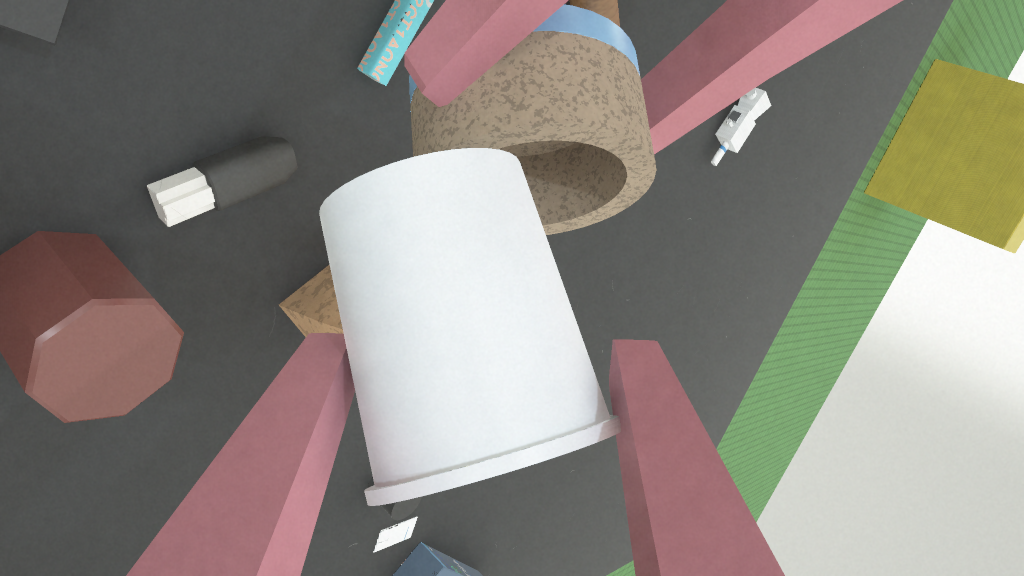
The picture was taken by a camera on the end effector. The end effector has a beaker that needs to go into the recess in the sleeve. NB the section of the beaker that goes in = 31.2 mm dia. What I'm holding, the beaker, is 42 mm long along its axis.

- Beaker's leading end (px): (422, 192)
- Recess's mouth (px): (535, 188)
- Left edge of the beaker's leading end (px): (322, 219)
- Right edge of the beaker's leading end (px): (519, 165)
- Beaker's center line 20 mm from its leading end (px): (456, 317)
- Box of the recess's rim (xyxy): [444, 140, 626, 227]
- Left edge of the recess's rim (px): (444, 196)
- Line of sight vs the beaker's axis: 72.1°
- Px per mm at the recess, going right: 5.3
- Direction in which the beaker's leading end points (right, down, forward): [-0.28, -0.95, 0.16]
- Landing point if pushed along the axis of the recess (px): (418, 130)
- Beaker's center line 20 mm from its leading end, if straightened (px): (429, 317)
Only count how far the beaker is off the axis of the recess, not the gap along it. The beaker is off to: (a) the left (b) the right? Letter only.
a
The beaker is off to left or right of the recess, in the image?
Left
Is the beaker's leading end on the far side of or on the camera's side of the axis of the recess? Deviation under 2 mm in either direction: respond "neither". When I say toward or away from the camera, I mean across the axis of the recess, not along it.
Camera's side
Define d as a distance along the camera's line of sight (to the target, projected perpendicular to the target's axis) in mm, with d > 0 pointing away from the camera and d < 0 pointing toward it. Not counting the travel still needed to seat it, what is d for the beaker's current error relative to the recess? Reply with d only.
-24
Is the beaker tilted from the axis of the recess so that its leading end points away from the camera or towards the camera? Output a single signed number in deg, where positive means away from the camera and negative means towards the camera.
-10.1
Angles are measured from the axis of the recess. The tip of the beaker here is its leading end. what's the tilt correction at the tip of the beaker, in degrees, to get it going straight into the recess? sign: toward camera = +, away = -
-10.1°
